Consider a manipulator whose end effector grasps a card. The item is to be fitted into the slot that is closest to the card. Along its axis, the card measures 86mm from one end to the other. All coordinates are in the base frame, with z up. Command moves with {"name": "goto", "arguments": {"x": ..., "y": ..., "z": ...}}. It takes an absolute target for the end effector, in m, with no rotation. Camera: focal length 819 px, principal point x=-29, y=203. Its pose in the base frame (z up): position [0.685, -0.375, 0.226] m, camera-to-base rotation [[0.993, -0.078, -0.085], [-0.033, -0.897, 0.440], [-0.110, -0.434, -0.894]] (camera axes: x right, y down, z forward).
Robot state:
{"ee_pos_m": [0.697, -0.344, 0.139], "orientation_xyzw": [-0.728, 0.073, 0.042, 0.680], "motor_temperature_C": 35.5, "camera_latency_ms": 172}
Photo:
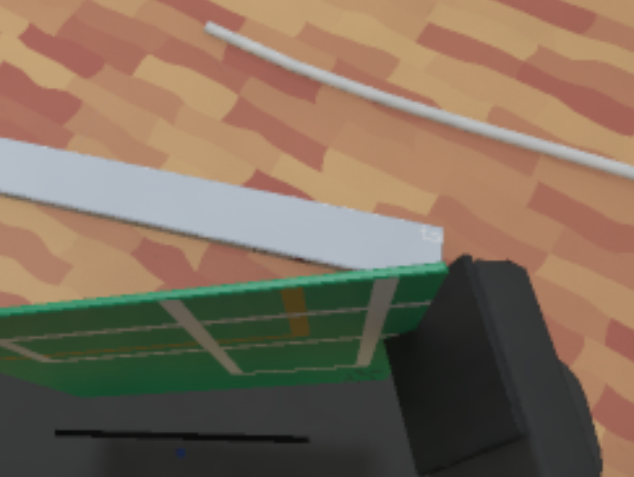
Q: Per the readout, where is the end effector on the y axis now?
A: -0.344 m

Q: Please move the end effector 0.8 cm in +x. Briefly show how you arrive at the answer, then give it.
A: Now at [0.697, -0.344, 0.139]
Move by [0.008, 0.000, 0.000]
x: 0.697 + 0.008 = 0.705
y: -0.344 + 0.000 = -0.344
z: 0.139 + 0.000 = 0.139
So: {"name": "goto", "arguments": {"x": 0.705, "y": -0.344, "z": 0.139}}

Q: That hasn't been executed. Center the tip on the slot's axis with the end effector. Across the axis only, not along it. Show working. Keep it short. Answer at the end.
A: Now at [0.697, -0.344, 0.139]
Move by [-0.005, -0.003, 0.000]
x: 0.697 - 0.005 = 0.692
y: -0.344 - 0.003 = -0.347
z: 0.139 + 0.000 = 0.139
So: {"name": "goto", "arguments": {"x": 0.692, "y": -0.347, "z": 0.139}}

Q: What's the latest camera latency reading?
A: 172 ms
